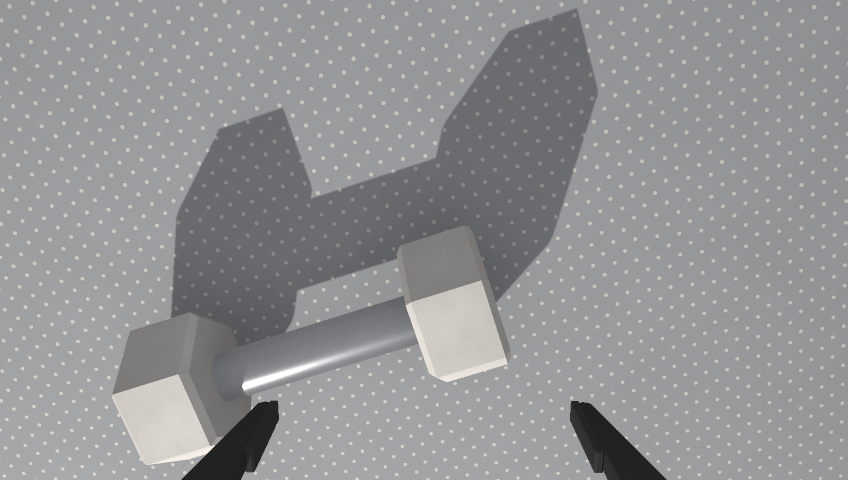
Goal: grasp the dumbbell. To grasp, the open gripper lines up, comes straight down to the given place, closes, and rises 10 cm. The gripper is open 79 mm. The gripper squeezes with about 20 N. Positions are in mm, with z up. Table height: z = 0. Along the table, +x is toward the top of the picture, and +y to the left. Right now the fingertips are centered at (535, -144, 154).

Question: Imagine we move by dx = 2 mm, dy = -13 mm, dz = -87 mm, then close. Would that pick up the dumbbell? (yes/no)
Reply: no

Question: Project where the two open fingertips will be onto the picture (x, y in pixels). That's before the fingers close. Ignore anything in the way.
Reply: (360, 300) and (552, 300)

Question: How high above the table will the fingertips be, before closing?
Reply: 67 mm

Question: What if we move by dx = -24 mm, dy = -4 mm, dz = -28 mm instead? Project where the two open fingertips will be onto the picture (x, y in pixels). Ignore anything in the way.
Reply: (315, 435) and (557, 435)

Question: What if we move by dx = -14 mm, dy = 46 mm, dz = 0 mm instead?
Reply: (114, 454) and (400, 455)

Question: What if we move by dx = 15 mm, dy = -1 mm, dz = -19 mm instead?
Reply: (294, 331) and (560, 331)
